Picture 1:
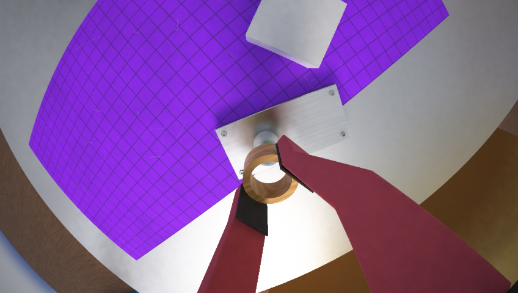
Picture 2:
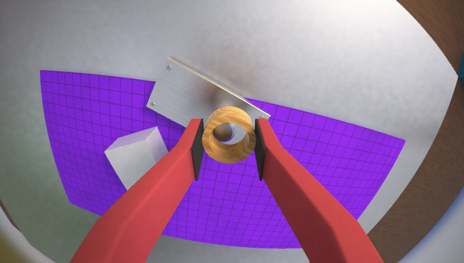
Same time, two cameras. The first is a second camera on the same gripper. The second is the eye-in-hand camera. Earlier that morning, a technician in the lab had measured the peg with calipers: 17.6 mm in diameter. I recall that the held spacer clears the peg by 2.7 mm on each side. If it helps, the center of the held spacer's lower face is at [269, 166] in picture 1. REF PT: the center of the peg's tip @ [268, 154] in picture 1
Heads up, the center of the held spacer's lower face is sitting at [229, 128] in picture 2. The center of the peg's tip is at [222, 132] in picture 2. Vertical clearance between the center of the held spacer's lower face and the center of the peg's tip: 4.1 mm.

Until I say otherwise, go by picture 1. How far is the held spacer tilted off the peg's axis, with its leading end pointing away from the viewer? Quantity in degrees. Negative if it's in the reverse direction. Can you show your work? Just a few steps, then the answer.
If it were straight, the held spacer would be seen about 26° from end-on
It's seen about 26° from end-on
Its rear end leans 26 - 26 = 0°
Answer: 0

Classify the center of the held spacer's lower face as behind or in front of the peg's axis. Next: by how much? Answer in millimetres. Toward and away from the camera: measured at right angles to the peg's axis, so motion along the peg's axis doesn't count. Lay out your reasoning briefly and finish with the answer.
Picture 1: leading end at [269, 166], peg at [268, 154]
Picture 2: leading end at [229, 128], peg at [222, 132]
Let g be the gap along the axis, d the offset away from picture 1's camera, and s the offset to the right in picture 1
s ≈ -0.4 mm
In picture 1 it looks 7.4 mm out along the axis: 0.39 g + 0.92 d = 7.4
In picture 2 it looks -2.6 mm out along the axis: 0.43 g - 0.72 d - 0.55 s = -2.6
Solving: g = 4.0 mm, d = 6.3 mm
Answer: 6.3 mm behind
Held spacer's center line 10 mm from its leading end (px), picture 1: [270, 174]
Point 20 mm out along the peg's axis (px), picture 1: [270, 169]
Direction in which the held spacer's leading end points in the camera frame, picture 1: [-0.02, -0.35, 0.94]
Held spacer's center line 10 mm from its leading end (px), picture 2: [229, 135]
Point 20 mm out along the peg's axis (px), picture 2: [221, 146]
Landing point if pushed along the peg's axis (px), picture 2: [229, 126]
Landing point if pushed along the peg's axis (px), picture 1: [268, 164]
